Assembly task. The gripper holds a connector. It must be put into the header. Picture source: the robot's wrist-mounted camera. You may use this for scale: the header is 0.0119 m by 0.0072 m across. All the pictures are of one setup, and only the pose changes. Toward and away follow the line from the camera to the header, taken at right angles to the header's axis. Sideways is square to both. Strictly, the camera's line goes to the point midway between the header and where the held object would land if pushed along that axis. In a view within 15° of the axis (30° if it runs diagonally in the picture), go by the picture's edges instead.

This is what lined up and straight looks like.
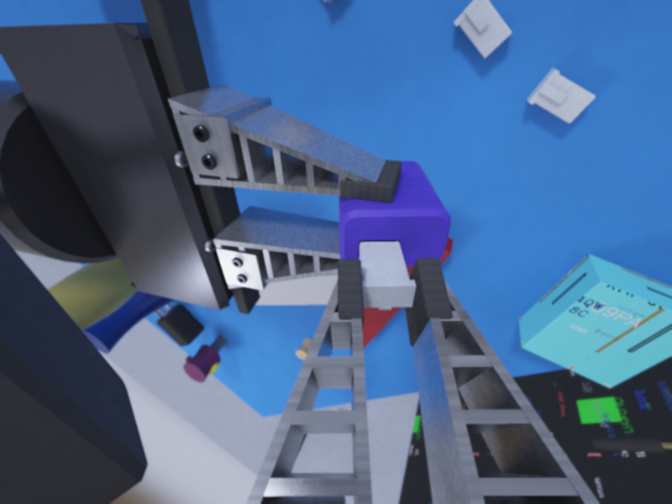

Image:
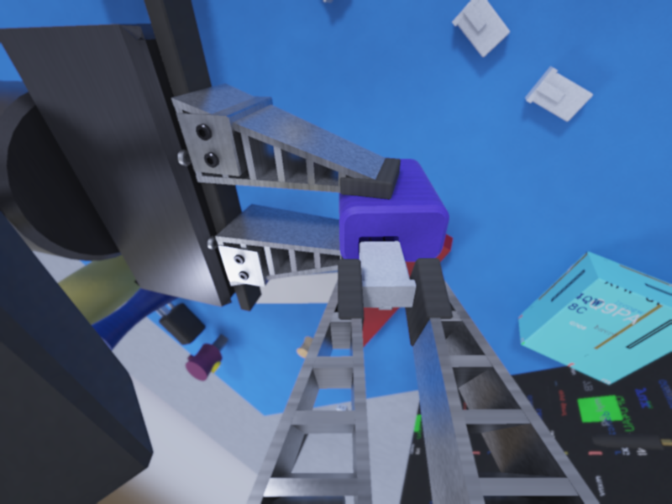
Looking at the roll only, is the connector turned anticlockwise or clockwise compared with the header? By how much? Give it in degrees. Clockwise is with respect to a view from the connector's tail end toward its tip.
0 deg
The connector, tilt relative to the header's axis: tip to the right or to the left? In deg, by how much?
0 deg
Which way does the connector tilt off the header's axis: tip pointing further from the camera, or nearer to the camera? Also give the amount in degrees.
0 deg
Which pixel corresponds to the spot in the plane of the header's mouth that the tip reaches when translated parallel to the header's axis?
(378, 246)
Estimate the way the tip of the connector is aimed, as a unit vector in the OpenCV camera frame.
[0.01, -0.60, 0.80]

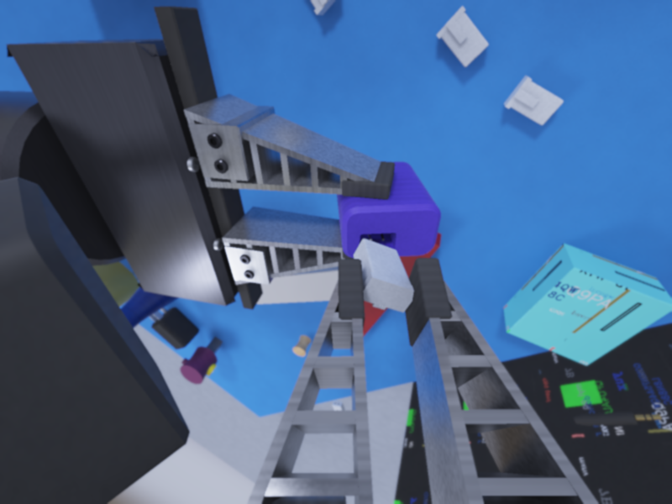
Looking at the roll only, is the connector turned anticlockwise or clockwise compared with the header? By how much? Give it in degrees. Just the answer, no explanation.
25 deg clockwise
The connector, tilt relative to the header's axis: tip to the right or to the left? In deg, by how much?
2 deg left
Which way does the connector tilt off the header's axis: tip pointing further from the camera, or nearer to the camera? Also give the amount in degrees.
3 deg further
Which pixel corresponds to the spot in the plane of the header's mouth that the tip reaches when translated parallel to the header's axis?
(370, 234)
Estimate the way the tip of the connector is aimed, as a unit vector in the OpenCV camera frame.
[-0.07, -0.55, 0.83]

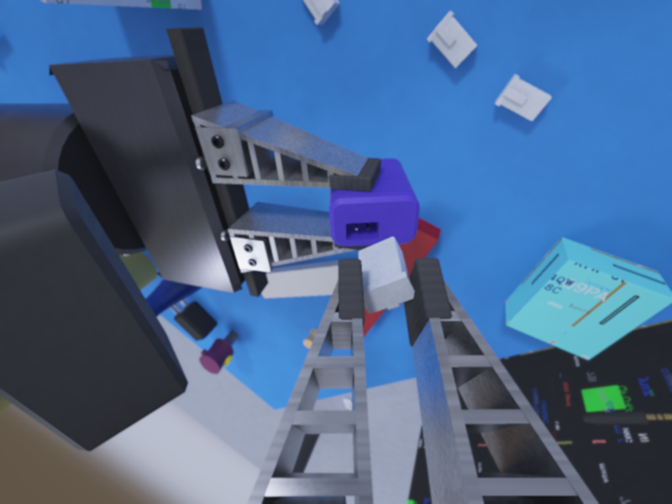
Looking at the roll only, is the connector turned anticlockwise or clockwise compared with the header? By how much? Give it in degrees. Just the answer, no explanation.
26 deg anticlockwise
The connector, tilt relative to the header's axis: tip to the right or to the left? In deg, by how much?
1 deg right
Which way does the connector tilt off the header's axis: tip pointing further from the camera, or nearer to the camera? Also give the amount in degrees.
2 deg further
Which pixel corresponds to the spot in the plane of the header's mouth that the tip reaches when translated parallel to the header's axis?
(373, 217)
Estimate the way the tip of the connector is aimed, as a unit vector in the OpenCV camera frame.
[0.03, -0.57, 0.82]

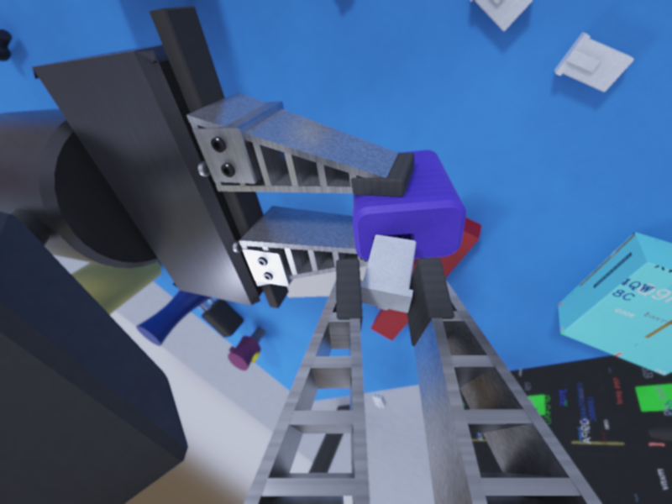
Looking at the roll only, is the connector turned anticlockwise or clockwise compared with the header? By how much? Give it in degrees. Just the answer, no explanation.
6 deg clockwise
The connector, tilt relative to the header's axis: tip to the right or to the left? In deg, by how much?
14 deg right
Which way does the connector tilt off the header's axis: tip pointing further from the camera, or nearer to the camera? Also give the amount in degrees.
6 deg nearer
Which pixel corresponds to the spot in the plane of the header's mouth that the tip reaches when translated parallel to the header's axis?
(393, 239)
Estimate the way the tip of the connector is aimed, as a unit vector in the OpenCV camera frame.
[0.27, -0.73, 0.63]

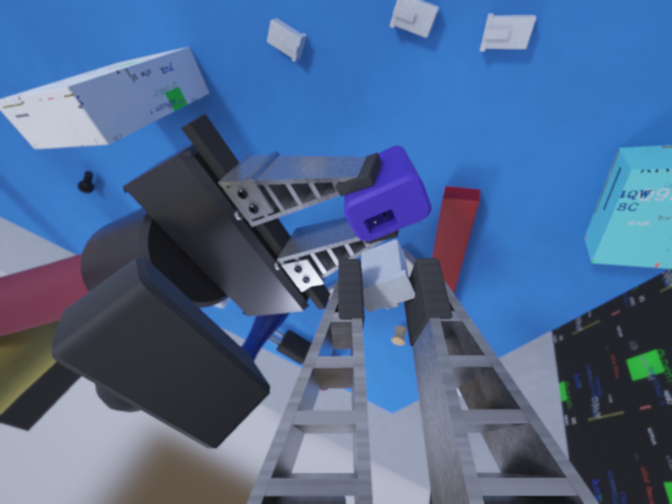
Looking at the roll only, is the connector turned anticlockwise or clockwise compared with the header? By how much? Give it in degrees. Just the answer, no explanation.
1 deg anticlockwise
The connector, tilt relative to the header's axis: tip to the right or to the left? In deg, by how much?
4 deg right
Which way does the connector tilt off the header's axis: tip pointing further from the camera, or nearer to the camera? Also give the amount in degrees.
6 deg further
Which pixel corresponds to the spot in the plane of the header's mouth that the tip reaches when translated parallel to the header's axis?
(374, 207)
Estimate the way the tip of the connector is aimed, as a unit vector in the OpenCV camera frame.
[0.10, -0.50, 0.86]

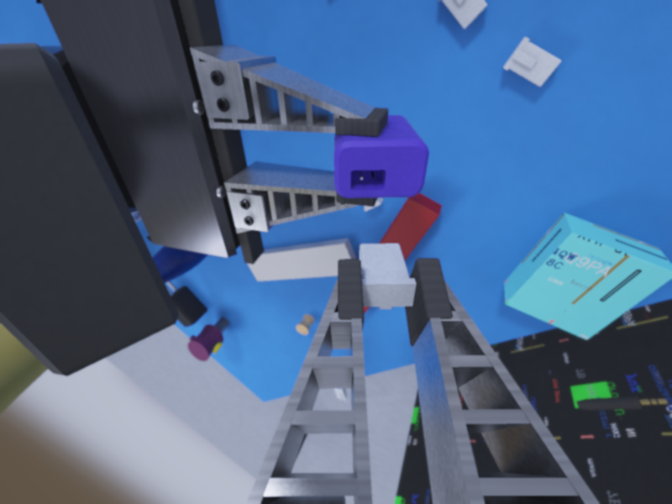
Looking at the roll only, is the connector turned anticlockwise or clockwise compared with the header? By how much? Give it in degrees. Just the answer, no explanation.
0 deg
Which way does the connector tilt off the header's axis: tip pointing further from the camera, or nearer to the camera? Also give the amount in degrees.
3 deg further
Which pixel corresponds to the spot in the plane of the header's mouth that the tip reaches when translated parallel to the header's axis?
(370, 210)
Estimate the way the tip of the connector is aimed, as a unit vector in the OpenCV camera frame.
[0.01, -0.55, 0.84]

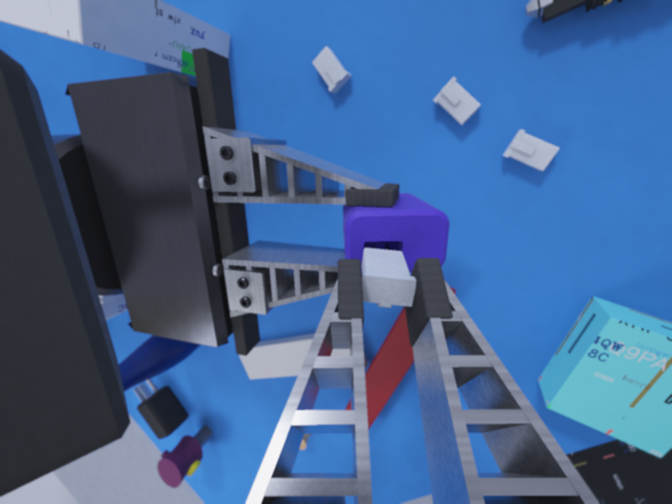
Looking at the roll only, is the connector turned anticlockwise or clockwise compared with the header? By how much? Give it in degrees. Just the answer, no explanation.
6 deg clockwise
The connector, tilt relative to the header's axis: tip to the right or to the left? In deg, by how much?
5 deg right
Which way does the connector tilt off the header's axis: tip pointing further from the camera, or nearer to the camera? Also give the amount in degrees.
2 deg nearer
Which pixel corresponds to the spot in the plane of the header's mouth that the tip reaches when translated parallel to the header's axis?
(380, 256)
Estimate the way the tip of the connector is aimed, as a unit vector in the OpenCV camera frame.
[0.07, -0.38, 0.92]
